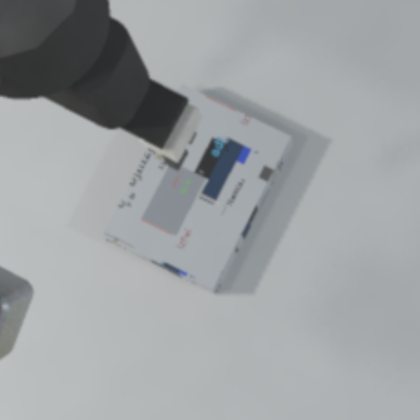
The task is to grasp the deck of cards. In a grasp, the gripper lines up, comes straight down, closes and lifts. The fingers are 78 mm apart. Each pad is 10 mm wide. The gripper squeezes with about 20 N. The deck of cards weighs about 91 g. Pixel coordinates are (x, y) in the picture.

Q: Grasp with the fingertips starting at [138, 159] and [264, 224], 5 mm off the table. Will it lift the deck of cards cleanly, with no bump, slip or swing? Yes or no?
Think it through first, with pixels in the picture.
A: Way in: clear.
The fingers overlap it by 14 mm from their tips.
Width at the pads: 65 mm
Once gripped, the pads press on it head-on.
Weight: about 91 g
Center of mass: [199, 189], 0 mm horizontally from the middle of where it's gripped
The pads can hold that.
Answer: Yes
